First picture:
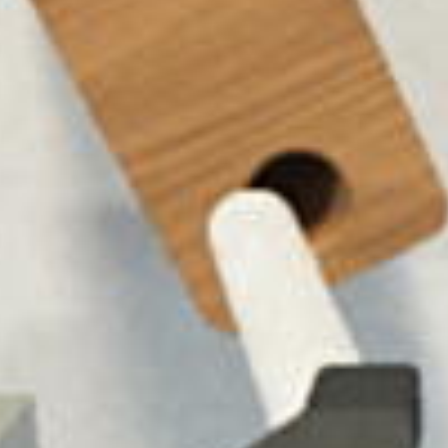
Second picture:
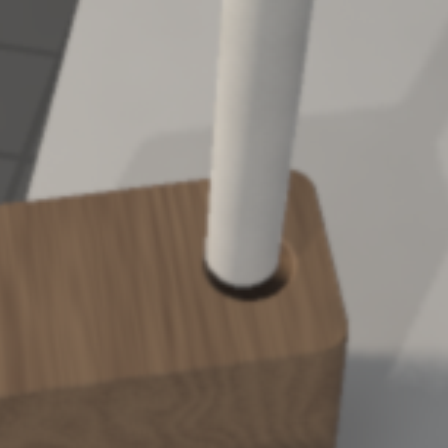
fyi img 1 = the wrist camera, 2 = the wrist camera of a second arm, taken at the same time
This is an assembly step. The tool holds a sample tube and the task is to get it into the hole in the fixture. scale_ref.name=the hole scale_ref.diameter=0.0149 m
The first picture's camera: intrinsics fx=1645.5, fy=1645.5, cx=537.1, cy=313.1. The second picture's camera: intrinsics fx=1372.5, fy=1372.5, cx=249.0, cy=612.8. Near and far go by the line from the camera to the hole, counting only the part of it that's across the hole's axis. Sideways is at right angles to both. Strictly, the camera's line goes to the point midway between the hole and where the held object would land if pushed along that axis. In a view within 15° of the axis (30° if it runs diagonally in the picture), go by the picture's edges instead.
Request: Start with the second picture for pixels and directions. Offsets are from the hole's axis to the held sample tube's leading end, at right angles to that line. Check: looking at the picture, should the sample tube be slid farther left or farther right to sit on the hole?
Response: Farther right
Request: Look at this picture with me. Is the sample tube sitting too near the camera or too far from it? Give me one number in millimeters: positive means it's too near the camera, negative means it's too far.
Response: +8.0 mm
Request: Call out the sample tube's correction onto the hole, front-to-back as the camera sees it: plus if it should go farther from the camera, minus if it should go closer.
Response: +8.0 mm
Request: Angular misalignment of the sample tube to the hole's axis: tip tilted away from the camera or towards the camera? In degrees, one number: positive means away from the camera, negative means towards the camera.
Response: 1
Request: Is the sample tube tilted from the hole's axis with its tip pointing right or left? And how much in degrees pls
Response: Left, 4°
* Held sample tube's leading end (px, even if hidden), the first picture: [251, 229]
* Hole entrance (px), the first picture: [298, 201]
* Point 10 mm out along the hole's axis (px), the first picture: [309, 219]
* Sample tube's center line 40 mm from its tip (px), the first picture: [296, 342]
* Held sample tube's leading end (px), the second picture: [241, 259]
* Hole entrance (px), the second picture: [249, 263]
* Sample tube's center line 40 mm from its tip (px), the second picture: [261, 64]
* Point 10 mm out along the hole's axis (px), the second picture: [249, 223]
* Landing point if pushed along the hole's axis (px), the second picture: [241, 301]
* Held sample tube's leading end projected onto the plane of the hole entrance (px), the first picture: [242, 210]
